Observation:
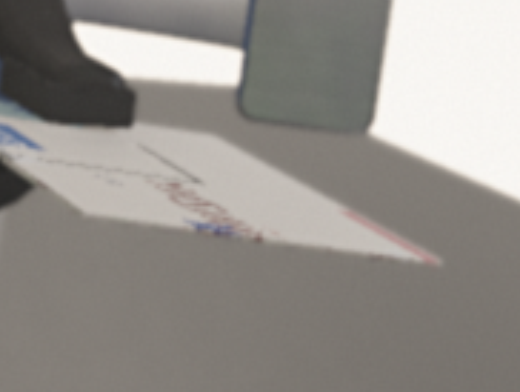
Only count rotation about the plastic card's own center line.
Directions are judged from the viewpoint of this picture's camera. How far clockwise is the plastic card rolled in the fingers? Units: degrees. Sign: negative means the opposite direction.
+5
